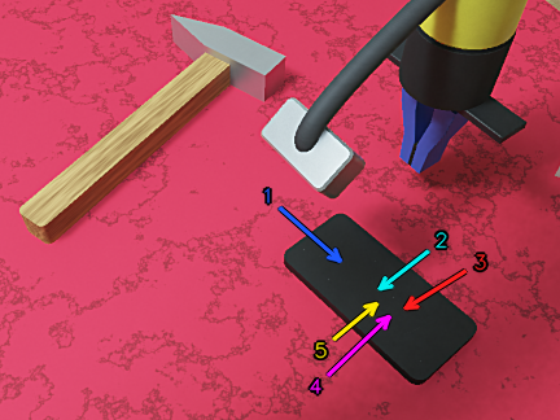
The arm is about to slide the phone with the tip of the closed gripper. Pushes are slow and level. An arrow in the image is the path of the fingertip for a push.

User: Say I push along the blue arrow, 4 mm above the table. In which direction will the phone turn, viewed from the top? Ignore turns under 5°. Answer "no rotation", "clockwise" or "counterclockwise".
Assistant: no rotation
